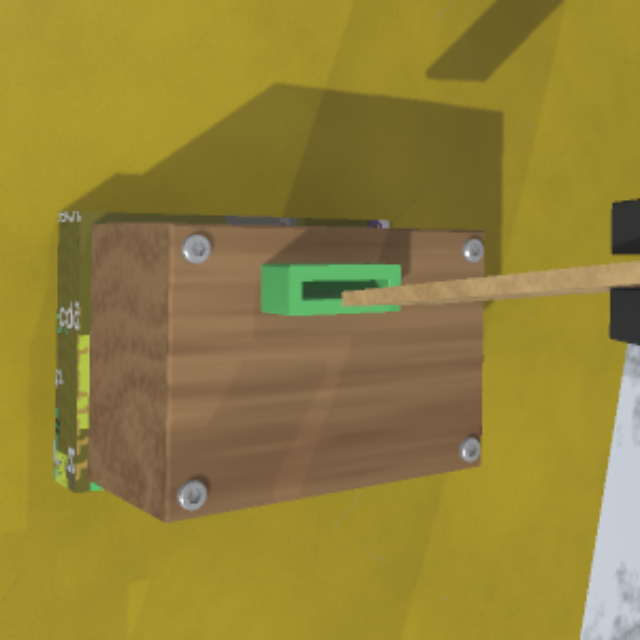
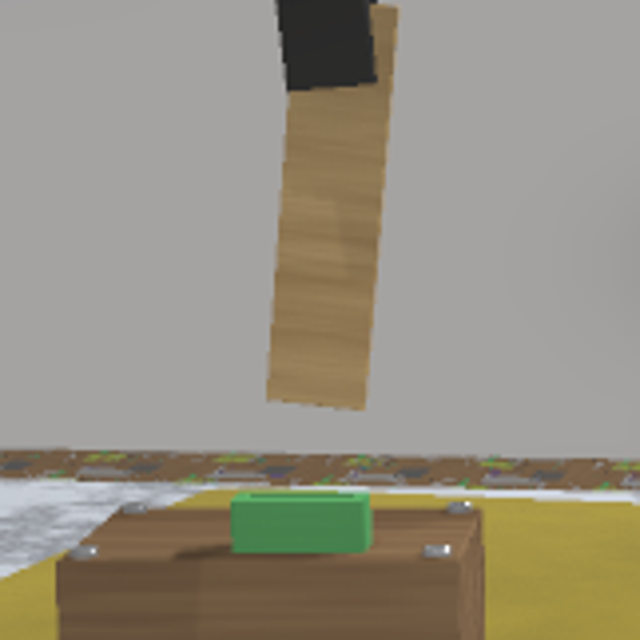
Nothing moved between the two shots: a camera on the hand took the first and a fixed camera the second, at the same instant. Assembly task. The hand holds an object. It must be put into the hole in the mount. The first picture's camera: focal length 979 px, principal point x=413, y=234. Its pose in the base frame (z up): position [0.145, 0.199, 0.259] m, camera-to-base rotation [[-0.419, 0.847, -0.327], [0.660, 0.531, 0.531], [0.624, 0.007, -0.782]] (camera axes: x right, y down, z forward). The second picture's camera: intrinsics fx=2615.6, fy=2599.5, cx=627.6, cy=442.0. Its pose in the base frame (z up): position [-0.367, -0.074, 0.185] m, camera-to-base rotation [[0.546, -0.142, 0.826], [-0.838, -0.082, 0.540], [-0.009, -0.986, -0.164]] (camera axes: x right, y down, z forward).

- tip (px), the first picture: x=389, y=298
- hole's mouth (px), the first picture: x=347, y=289
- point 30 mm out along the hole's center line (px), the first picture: x=430, y=296
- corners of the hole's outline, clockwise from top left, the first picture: x=302, y=281, x=388, y=279, x=388, y=296, x=302, y=299
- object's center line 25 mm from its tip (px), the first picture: x=457, y=292
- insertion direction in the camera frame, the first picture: [-0.62, -0.01, 0.78]
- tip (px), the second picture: x=315, y=404
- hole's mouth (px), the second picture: x=300, y=496
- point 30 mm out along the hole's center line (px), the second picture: x=296, y=368
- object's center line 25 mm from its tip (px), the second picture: x=324, y=299
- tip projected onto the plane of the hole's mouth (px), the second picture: x=318, y=495
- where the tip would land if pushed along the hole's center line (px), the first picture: x=332, y=292
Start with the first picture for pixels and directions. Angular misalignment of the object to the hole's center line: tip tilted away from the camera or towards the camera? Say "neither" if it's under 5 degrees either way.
away
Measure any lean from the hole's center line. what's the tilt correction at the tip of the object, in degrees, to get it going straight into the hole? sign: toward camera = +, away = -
+7°
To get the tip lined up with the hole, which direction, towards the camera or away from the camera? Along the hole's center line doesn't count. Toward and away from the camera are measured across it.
away
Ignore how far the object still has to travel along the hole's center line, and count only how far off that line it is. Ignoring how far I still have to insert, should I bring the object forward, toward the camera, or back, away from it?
I should bring it back.
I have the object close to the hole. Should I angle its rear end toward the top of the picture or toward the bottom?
Bottom
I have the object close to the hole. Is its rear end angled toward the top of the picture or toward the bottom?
Top
